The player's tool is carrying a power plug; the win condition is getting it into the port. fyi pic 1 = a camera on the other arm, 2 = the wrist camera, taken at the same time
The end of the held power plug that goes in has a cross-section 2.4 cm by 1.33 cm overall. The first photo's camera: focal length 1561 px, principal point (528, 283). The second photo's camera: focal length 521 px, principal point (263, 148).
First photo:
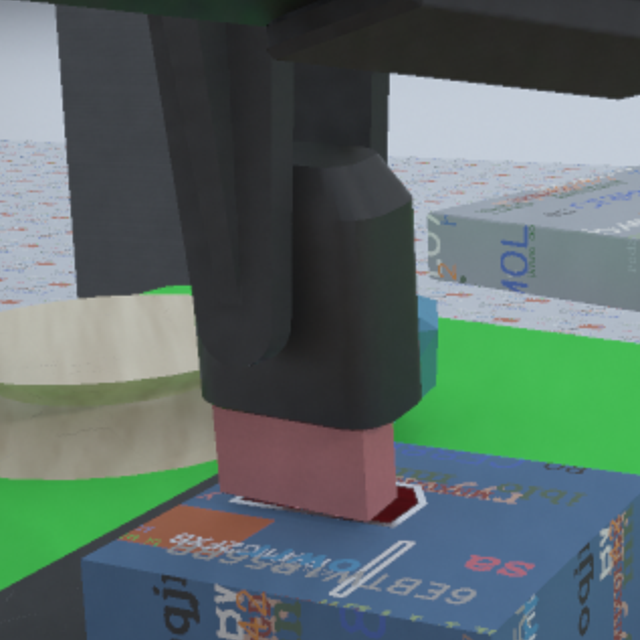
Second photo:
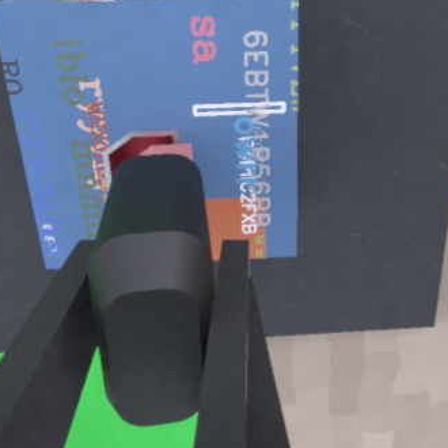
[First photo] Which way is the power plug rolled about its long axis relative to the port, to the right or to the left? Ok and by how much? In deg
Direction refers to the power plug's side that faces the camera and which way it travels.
1.0 degrees left
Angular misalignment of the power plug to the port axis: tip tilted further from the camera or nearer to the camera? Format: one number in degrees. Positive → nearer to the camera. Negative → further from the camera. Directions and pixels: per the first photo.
-5.9
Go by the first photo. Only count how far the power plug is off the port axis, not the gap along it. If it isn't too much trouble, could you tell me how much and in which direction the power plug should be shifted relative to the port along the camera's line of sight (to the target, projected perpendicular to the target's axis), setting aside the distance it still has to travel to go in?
3 mm away from the camera
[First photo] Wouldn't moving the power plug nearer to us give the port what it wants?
No
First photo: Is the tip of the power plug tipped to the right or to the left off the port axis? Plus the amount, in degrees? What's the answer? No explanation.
1.4 degrees right
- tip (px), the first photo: (318, 488)
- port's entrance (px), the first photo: (338, 495)
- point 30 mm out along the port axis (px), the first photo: (330, 291)
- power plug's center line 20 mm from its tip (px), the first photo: (308, 356)
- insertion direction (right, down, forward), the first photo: [0.01, 0.98, 0.22]
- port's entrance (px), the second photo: (145, 189)
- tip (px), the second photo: (162, 197)
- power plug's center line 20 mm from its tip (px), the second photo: (160, 245)
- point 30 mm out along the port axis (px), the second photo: (118, 272)
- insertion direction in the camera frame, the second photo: [-0.06, -0.38, 0.92]
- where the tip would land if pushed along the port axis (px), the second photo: (164, 192)
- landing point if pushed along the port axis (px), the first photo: (318, 503)
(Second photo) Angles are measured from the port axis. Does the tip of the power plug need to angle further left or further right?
Further right
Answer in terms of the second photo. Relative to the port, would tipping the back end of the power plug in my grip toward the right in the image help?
No
